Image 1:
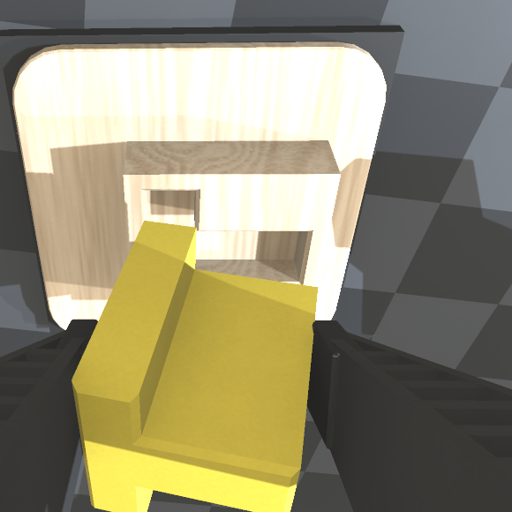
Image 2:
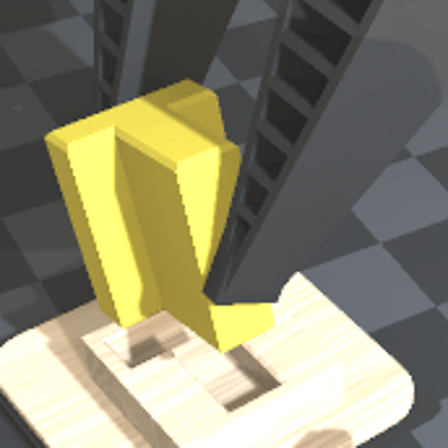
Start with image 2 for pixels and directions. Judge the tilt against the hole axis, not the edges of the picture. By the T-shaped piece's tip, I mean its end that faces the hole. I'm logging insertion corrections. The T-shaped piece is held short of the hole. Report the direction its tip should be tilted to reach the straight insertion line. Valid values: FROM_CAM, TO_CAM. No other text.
FROM_CAM
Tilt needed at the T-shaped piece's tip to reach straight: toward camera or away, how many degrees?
Away, 11°
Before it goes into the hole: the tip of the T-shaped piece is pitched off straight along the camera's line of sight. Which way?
Toward the lens
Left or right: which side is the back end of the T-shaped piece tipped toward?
Left
